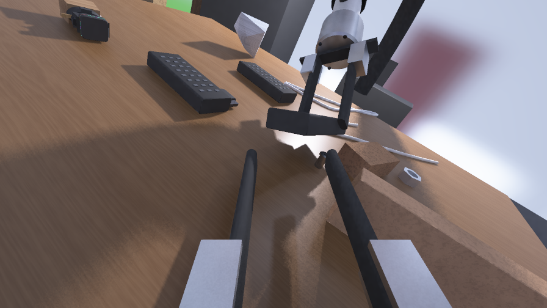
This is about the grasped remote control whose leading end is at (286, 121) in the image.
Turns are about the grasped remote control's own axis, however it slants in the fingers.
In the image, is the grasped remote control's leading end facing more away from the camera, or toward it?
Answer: toward

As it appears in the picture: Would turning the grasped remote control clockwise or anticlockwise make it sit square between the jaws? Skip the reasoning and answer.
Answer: anticlockwise

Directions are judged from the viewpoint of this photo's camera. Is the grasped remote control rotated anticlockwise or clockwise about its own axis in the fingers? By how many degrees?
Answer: 13° clockwise
